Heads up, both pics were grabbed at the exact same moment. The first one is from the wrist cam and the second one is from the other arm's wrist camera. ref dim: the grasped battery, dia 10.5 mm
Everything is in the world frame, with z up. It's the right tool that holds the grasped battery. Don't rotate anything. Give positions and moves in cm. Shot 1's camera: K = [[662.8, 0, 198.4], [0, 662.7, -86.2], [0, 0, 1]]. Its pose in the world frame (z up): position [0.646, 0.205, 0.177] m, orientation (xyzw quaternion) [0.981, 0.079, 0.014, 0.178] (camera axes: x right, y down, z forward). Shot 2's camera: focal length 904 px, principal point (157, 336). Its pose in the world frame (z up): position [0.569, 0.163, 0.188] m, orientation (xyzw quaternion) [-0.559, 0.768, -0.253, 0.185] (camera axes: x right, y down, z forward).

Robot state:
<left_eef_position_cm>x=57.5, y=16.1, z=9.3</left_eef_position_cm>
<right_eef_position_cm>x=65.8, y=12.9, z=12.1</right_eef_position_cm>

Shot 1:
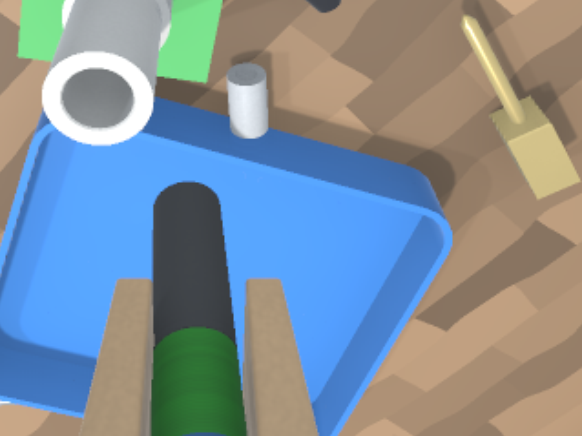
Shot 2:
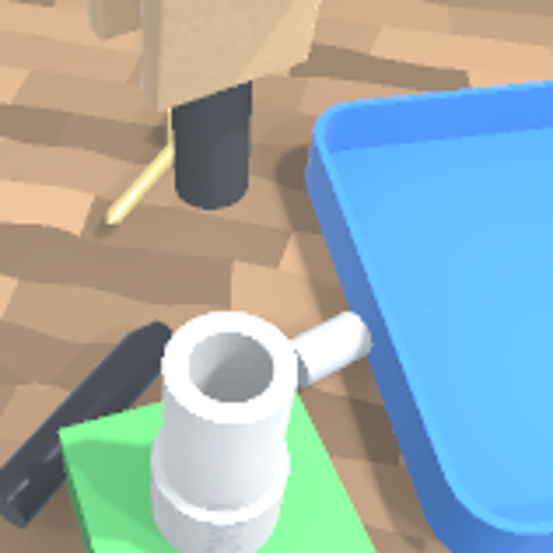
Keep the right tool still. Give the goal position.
x=65.8, y=12.9, z=12.1

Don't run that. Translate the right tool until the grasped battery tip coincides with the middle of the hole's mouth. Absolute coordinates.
x=64.1, y=13.1, z=10.0
